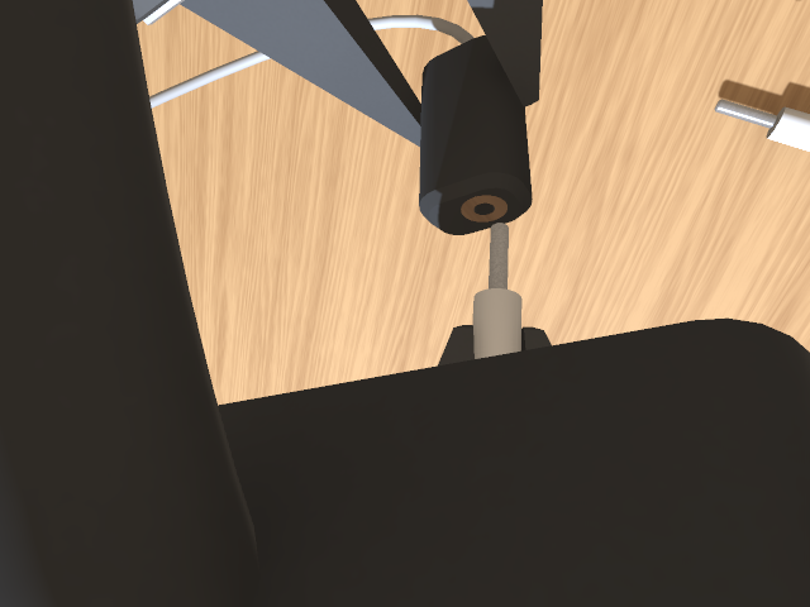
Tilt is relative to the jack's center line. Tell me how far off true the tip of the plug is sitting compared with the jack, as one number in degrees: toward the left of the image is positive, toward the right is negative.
-3.9°

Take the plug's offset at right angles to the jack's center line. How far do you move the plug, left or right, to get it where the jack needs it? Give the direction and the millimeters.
3.3 mm left

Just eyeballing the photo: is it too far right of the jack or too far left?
It's too far right.
